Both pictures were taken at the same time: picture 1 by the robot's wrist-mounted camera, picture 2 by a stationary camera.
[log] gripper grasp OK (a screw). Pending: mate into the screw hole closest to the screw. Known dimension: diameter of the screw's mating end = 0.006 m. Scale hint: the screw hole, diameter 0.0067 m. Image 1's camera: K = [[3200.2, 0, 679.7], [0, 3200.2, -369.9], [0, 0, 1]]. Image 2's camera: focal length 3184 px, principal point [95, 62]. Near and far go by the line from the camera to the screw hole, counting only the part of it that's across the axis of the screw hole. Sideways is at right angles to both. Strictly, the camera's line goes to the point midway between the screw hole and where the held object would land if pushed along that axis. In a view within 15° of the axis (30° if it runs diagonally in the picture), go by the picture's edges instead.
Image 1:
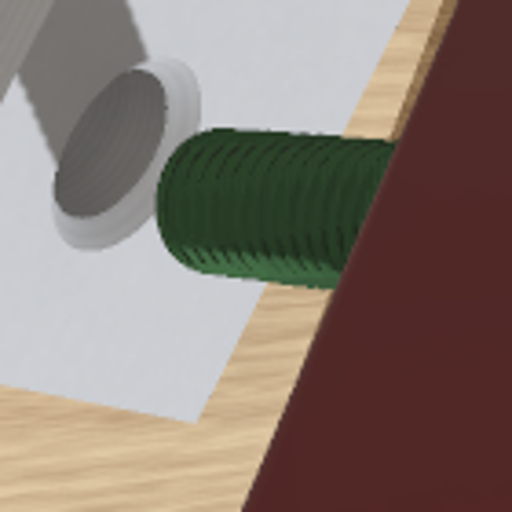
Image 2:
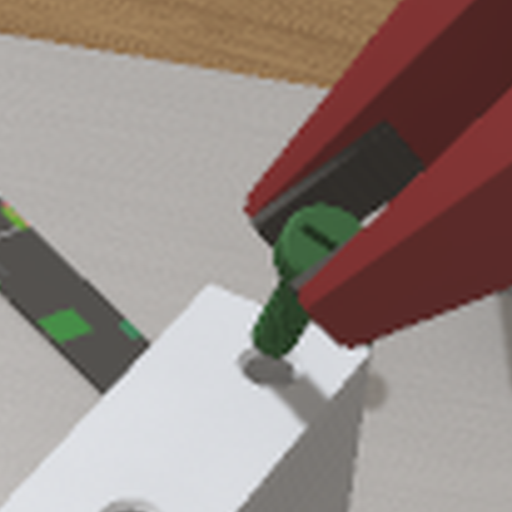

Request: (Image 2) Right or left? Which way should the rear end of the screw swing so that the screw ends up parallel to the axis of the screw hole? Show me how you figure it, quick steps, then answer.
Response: Tip at [272, 338]
20 mm back along its center line: [313, 270]
If it were straight, that would be at [287, 215]
The difference has a component of 32.0 px right
At about 8.12 px/mm, that's 32.0 / 8.12 = 3.9 mm
Its rear end leans asin(3.9 / 20) = 11° that way, so its tip points left
=> left

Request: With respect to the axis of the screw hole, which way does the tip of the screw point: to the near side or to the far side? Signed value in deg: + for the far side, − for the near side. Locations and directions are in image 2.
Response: 24

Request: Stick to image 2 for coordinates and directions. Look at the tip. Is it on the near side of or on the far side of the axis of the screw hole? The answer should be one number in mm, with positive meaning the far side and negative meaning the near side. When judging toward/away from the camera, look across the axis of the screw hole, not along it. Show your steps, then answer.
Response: Image 2: tip at [272, 338], screw hole at [270, 365]
Image 1: tip at [210, 200], screw hole at [128, 154]
Let g be the gap along the axis, d the offset away from image 2's camera, and s the offset to the right in image 2
s ≈ -0.1 mm
In image 2 it looks 3.5 mm out along the axis: 0.77 g + 0.64 d = 3.5
In image 1 it looks 0.0 mm across the axis (down is positive): 0.87 d + 0.5 s = 0.0
Solving: g = 4.5 mm, d = 0.1 mm
=> 0.1

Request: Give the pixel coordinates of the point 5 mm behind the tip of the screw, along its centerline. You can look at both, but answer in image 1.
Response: [288, 208]

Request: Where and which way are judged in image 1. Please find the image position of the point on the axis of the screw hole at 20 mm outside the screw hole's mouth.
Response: [505, 370]

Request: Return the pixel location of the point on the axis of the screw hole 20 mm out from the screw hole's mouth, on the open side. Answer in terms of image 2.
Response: [285, 243]

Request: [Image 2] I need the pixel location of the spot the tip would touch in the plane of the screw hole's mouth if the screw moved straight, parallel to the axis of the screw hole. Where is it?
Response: [269, 365]

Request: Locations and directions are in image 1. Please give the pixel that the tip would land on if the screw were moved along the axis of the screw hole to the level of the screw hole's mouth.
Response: [130, 154]
